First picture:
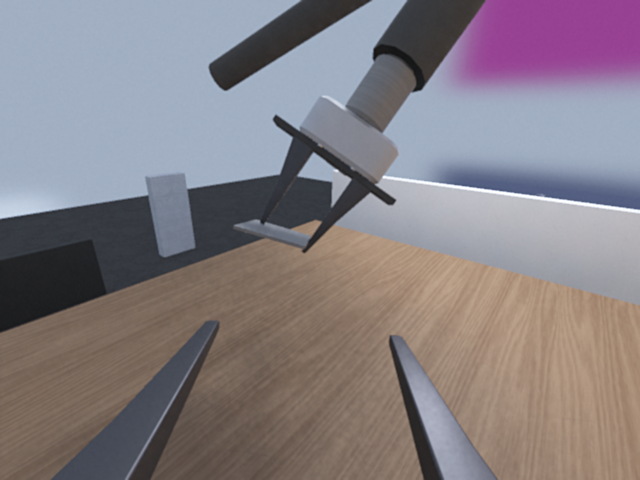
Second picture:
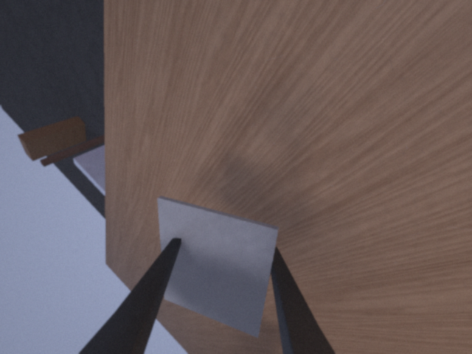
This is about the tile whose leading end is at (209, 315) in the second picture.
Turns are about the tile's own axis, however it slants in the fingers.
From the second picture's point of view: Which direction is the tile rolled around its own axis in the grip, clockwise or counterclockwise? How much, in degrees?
clockwise, 18.7°

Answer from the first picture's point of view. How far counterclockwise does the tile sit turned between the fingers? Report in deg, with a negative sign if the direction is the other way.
18.7

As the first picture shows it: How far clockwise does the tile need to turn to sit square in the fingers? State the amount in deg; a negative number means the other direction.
18.7

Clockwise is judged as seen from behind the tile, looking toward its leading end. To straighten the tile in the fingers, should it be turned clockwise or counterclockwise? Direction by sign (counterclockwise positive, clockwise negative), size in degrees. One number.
18.7
